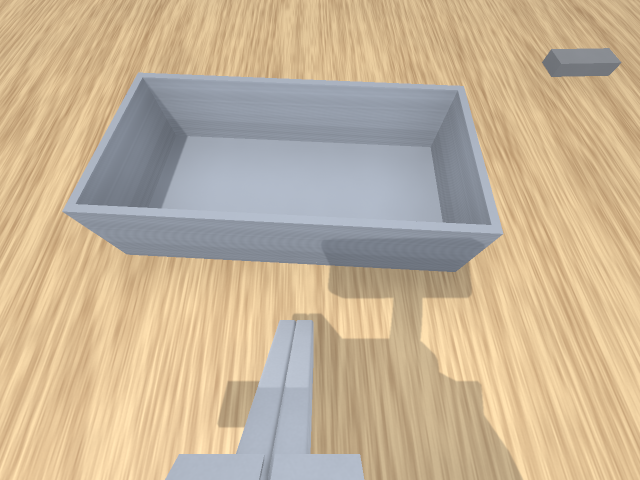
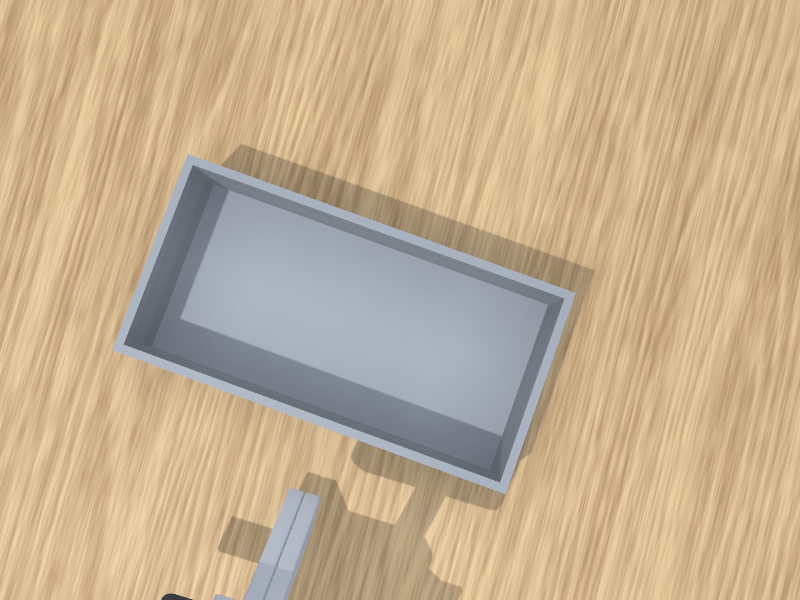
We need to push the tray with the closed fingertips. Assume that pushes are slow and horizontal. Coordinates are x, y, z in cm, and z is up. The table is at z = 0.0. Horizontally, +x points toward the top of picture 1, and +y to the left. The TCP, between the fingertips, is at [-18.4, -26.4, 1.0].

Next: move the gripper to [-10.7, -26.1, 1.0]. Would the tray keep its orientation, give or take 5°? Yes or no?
Yes

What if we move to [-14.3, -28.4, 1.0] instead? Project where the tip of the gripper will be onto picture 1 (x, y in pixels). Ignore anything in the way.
[336, 260]

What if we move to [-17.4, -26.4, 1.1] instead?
[295, 319]
